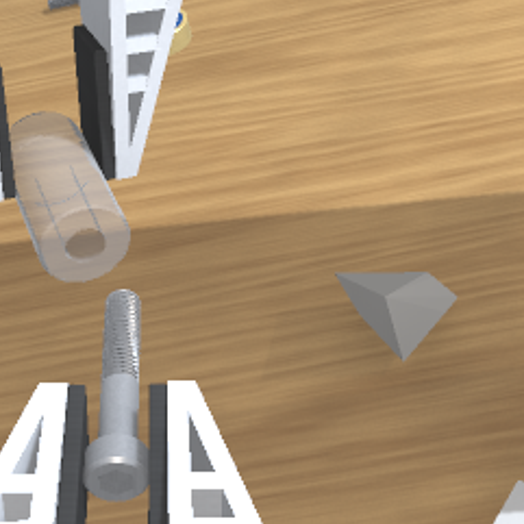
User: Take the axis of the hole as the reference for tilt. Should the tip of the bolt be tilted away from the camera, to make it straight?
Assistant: No
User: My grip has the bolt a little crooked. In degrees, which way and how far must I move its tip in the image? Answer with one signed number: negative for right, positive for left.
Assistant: 17°
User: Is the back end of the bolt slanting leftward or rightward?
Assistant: It slants leftward.
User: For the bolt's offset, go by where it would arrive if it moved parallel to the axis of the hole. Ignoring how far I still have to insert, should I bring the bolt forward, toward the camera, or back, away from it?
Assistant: I should bring it forward.
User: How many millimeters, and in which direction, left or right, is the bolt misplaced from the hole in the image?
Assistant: 1.5 mm, right
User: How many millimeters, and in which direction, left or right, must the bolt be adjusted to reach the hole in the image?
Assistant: 1.5 mm, left
